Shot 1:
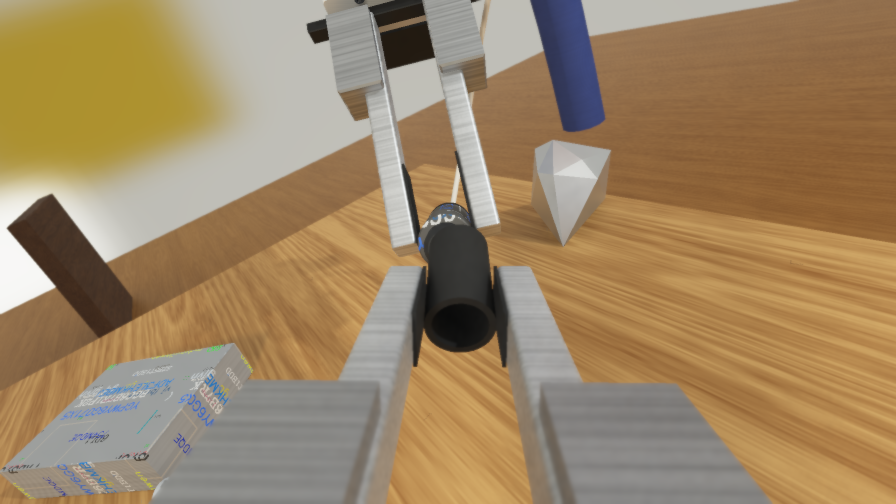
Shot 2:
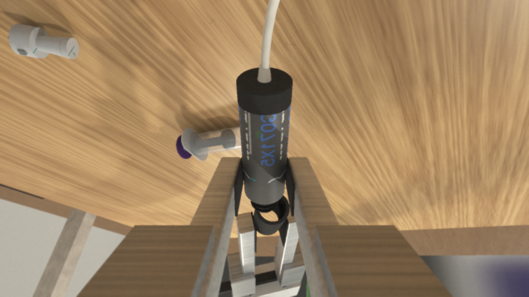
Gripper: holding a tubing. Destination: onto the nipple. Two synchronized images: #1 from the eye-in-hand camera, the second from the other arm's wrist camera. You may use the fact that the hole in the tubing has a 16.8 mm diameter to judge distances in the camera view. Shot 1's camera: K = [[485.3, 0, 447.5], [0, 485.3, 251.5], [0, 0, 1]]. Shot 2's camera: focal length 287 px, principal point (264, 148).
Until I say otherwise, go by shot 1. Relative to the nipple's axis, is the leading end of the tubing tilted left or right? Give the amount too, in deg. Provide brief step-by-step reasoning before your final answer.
Leading end at (458, 249)
30 mm back along its center line: (459, 301)
If it were straight, that would be at (458, 265)
The difference has a component of 1.6 px right
At about 3.28 px/mm, that's 1.6 / 3.28 = 0.5 mm
Its back end leans asin(0.5 / 30) = 1° that way, so its leading end points left
Answer: left, 1 degree

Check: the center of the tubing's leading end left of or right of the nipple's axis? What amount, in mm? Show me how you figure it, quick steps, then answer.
Leading end at (458, 249), nipple at (445, 248)
Gap along the axis ≈ 4.4 mm
Pushed straight on, it lands at (458, 247)
Its miss has a component of 13.6 px right
Scale that way ≈ 2.7 px/mm
Offset = 13.6 / 2.7 = 5.0 mm
Answer: right, 5.0 mm

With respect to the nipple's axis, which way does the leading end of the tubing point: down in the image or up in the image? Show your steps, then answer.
Leading end at (458, 249)
30 mm back along its center line: (459, 301)
If it were straight, that would be at (458, 265)
The difference has a component of 38.0 px down in the image
At about 3.2 px/mm, that's 38.0 / 3.2 = 11.9 mm
Its back end leans asin(11.9 / 30) = 23° that way, so its leading end points up in the image
Answer: up
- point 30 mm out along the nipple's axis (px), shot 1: (442, 263)
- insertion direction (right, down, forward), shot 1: [0.02, -0.17, 0.99]
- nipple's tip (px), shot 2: (264, 204)
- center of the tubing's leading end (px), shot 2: (272, 207)
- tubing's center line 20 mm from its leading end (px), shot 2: (269, 214)
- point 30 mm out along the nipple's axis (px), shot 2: (264, 231)
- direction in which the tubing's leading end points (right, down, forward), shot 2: [0.08, -0.42, -0.90]
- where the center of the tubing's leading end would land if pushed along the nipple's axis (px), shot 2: (272, 203)

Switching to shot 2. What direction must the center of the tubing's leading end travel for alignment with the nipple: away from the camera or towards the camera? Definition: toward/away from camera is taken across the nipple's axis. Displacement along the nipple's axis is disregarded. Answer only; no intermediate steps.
towards
